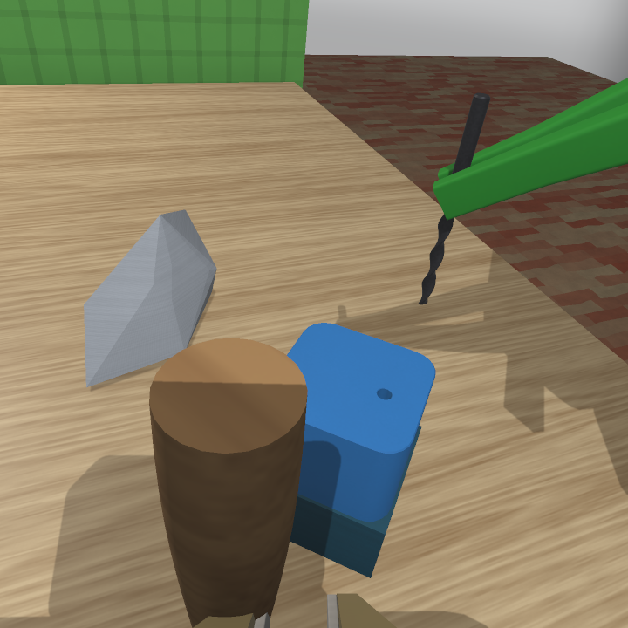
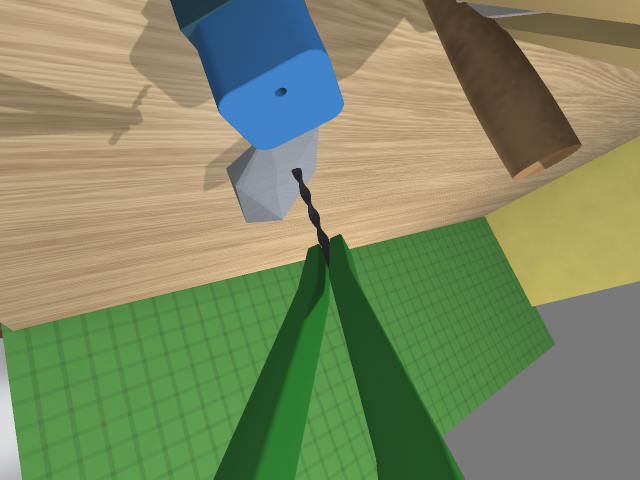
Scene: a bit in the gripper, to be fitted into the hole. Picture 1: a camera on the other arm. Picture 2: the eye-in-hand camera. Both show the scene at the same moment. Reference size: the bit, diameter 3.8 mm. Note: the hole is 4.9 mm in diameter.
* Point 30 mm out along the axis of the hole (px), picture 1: x=402, y=322
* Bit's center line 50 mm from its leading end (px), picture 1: x=472, y=130
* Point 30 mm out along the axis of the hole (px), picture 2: x=306, y=155
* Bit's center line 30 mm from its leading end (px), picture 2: x=324, y=242
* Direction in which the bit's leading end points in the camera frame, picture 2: [-0.35, -0.91, 0.24]
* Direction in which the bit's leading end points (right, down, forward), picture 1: [-0.10, 0.78, 0.62]
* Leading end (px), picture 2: x=296, y=169
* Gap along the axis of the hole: 35 mm
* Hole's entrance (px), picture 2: x=280, y=92
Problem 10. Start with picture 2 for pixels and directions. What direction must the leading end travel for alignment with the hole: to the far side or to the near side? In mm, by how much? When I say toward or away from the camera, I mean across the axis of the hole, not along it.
Far side, 3 mm
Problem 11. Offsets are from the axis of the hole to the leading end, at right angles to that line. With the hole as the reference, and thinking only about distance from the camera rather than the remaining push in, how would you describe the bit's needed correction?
Further from the camera
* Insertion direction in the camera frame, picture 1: [-0.09, 0.78, 0.62]
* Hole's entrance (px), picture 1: x=384, y=393
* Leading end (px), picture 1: x=423, y=302
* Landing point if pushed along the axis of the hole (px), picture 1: x=399, y=387
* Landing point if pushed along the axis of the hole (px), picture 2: x=266, y=93
